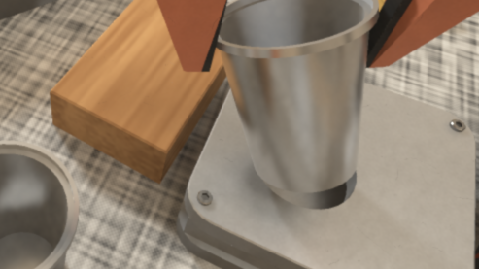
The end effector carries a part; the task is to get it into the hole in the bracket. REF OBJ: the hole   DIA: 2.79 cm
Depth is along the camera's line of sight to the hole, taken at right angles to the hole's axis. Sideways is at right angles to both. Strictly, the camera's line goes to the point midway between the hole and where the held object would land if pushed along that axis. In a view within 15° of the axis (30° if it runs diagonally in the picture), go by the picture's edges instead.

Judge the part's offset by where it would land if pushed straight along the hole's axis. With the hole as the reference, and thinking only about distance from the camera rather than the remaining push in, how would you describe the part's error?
Closer to the camera than the target
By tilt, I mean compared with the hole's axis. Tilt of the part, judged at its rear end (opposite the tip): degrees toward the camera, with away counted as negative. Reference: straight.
-7°
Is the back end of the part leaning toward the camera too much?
No
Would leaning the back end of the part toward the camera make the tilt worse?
No
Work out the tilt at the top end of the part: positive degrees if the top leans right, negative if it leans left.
-28°
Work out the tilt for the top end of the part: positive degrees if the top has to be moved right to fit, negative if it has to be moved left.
+28°
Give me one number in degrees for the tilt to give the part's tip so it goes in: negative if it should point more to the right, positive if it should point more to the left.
+28°
